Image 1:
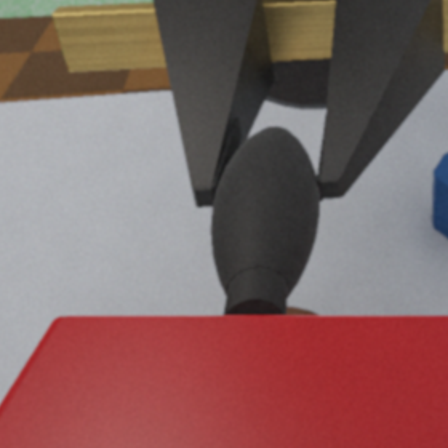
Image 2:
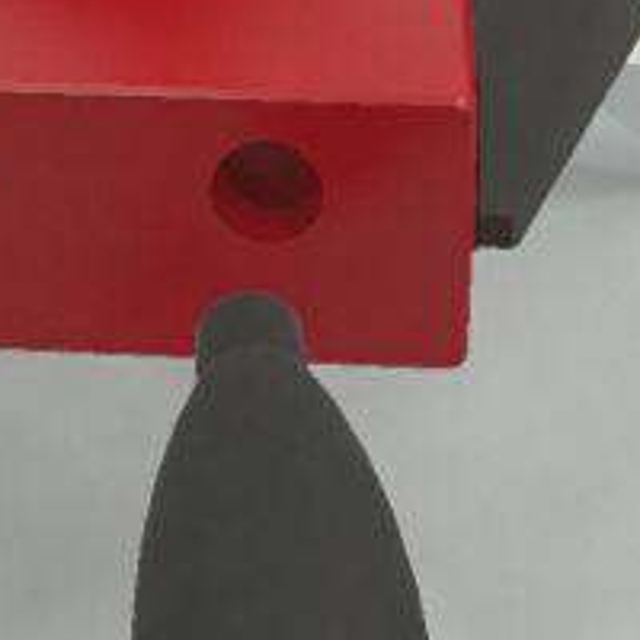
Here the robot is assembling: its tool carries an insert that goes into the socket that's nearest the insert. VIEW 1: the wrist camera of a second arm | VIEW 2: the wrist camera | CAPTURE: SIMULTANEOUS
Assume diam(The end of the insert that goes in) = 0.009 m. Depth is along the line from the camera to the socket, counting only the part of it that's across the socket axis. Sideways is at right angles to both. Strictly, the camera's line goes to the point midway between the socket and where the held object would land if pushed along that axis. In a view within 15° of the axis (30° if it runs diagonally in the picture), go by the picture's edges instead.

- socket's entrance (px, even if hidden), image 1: (219, 367)
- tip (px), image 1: (254, 323)
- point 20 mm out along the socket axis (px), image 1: (259, 253)
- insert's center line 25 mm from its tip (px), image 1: (265, 225)
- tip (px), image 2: (248, 333)
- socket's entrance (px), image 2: (266, 193)
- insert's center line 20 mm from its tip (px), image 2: (266, 517)
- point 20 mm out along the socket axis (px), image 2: (237, 312)
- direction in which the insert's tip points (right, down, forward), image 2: [-0.11, -0.42, 0.90]
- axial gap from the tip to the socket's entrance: 12.7 mm
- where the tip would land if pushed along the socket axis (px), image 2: (265, 256)
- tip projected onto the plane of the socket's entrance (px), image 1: (229, 401)

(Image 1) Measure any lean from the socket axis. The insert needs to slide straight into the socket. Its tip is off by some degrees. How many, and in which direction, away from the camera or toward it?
10.4 degrees, toward the camera.

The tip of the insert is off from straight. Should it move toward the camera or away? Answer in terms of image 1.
away

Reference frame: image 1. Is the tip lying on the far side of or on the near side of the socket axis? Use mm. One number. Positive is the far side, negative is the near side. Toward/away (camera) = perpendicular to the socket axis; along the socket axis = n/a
6.0

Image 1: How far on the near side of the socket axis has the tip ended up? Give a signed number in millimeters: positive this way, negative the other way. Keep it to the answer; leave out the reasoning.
-6.0

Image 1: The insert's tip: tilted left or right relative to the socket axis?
right

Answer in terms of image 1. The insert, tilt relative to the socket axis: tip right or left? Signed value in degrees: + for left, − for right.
-7.5
